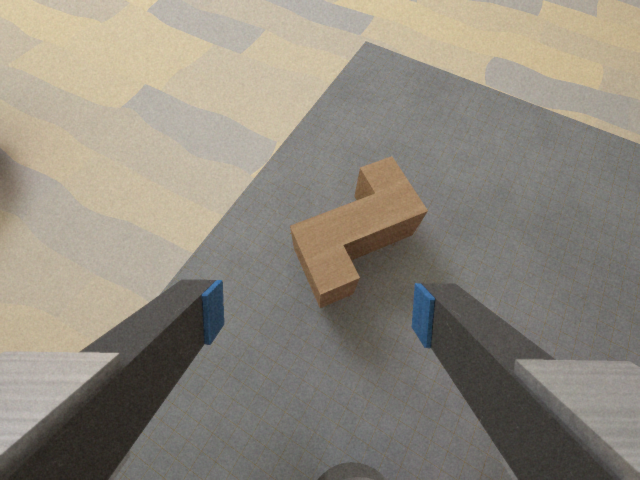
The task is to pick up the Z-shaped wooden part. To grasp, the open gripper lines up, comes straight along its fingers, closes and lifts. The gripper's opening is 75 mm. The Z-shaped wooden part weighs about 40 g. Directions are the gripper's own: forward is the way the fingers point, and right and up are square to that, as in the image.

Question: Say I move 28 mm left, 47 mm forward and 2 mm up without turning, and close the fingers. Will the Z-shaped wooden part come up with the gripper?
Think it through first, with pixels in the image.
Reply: Open fingertips: [198, 265] and [336, 267]
Their height above the table: 12 mm
Way in: a finger hits the Z-shaped wooden part at [340, 285].
Answer: No.

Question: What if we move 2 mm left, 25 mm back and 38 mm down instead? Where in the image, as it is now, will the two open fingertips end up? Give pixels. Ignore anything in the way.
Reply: [199, 433] and [418, 437]

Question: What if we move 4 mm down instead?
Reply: [224, 311] and [412, 314]
